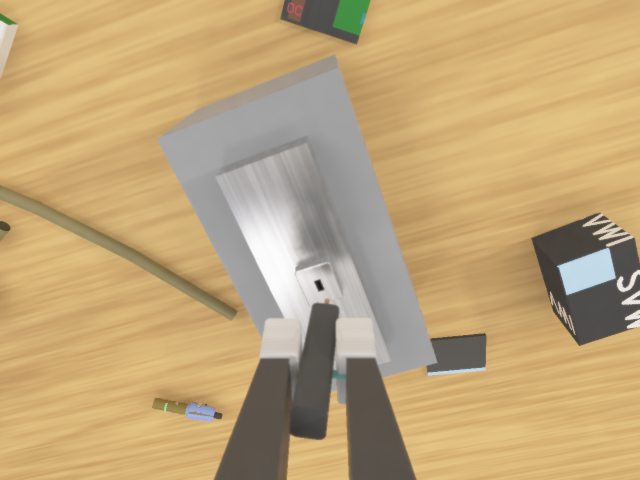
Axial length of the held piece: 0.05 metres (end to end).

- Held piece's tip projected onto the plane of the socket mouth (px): (327, 285)
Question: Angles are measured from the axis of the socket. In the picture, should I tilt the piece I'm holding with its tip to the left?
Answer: Yes
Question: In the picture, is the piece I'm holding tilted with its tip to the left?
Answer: No
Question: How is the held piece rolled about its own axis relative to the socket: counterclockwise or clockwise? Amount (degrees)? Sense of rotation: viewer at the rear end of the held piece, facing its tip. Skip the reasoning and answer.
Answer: 24° clockwise
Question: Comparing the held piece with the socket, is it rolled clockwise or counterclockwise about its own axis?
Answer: Clockwise
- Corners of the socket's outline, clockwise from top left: (314, 281), (319, 279), (324, 289), (318, 291)
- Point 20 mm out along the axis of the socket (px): (318, 319)
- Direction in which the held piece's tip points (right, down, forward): [0.10, -0.44, 0.89]
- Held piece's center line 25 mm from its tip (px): (319, 352)
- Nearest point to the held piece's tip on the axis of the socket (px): (318, 301)
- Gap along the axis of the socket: 10.2 mm
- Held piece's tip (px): (327, 302)
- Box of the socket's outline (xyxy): [314, 279, 324, 291]
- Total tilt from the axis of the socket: 5°
